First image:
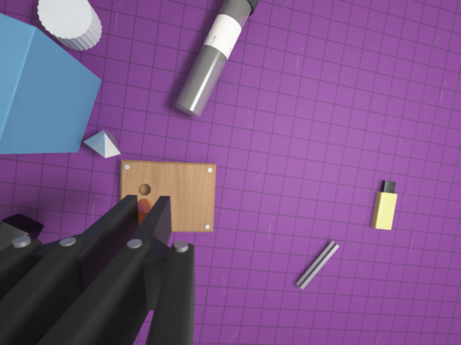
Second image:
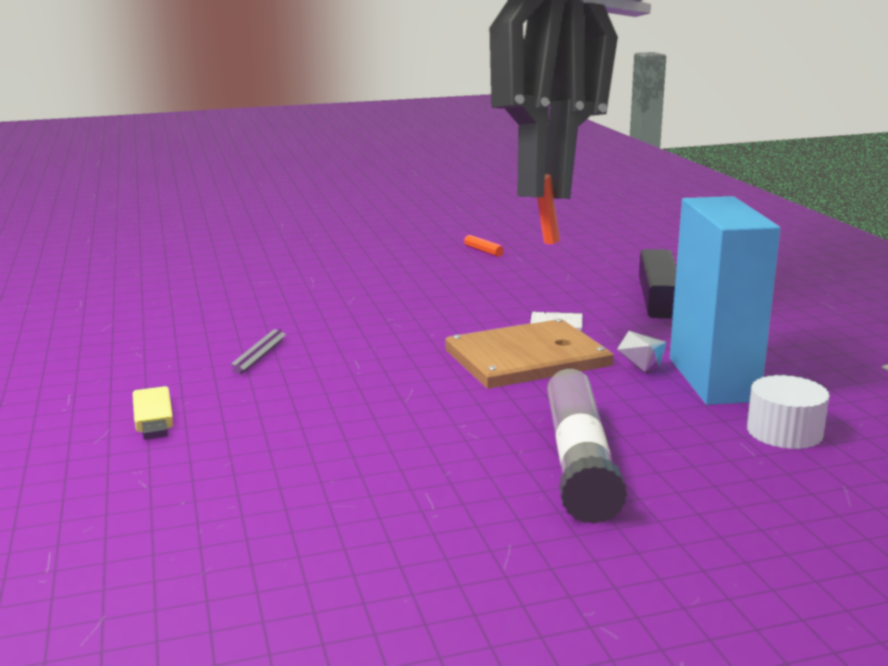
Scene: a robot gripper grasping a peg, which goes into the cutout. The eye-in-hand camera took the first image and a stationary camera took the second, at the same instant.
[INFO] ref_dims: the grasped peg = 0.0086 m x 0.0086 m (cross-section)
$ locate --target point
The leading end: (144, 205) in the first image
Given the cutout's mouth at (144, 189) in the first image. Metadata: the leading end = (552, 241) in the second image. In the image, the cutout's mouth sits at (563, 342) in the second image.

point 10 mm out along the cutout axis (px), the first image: (142, 191)
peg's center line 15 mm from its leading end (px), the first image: (145, 210)
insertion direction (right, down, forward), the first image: [-0.16, -0.09, 0.98]
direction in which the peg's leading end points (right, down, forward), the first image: [-0.36, -0.08, 0.93]
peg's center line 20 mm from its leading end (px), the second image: (546, 208)
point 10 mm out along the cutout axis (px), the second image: (563, 326)
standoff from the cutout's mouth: 63.0 mm
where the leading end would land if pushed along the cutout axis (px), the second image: (549, 344)
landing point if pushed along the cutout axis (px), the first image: (156, 190)
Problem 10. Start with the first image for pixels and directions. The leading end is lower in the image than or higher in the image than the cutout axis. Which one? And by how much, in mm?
0.6 mm lower
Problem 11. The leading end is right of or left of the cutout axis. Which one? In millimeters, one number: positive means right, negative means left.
9.4
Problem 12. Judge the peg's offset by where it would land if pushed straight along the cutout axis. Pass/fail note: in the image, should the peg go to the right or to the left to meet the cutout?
To the left
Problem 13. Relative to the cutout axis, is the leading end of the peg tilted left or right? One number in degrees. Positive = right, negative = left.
-12
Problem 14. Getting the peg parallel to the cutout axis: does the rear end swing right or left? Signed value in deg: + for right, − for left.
-12
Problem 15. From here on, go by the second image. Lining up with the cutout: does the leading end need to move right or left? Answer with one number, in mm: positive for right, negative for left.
8.3
